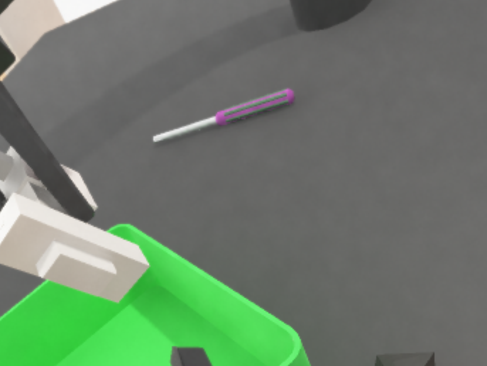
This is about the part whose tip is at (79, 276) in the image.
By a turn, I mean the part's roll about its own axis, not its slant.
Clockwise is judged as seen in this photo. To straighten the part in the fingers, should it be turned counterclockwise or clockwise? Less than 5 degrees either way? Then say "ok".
clockwise
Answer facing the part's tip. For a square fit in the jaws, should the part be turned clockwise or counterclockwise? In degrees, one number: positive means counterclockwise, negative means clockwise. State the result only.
-16
